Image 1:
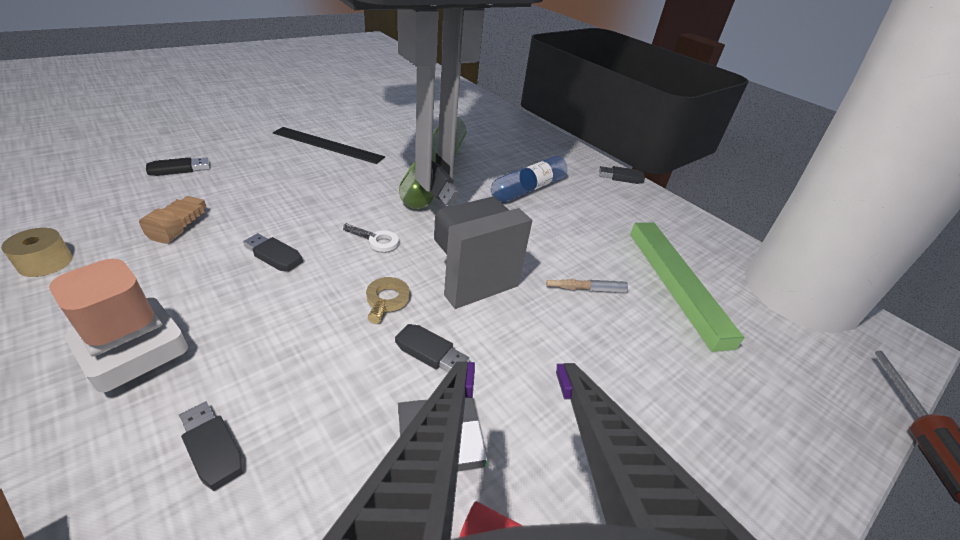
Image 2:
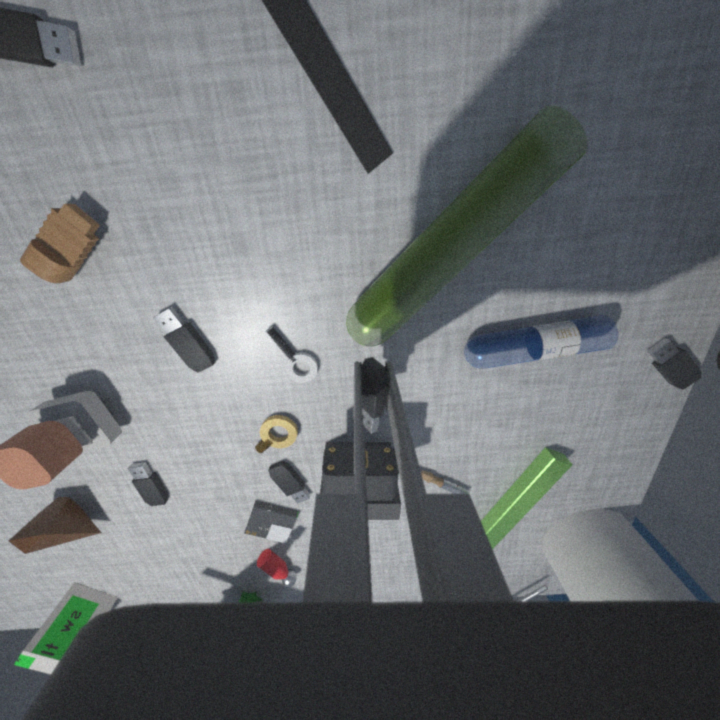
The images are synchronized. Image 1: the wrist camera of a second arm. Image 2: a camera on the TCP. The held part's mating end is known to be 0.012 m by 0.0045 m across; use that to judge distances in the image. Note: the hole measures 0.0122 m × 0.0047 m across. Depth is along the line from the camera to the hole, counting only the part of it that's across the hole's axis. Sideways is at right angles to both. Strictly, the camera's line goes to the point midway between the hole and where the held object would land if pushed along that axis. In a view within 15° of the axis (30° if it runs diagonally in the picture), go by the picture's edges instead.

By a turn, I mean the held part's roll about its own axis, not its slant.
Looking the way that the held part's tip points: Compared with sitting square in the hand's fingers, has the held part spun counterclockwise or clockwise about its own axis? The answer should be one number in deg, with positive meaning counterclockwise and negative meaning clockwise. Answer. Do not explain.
+29
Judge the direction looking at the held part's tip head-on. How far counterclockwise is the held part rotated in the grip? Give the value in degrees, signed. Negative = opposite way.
-29
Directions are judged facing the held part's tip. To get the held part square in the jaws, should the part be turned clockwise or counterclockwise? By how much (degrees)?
Counterclockwise, 29 deg
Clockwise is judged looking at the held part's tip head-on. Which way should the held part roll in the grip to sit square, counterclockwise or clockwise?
Counterclockwise
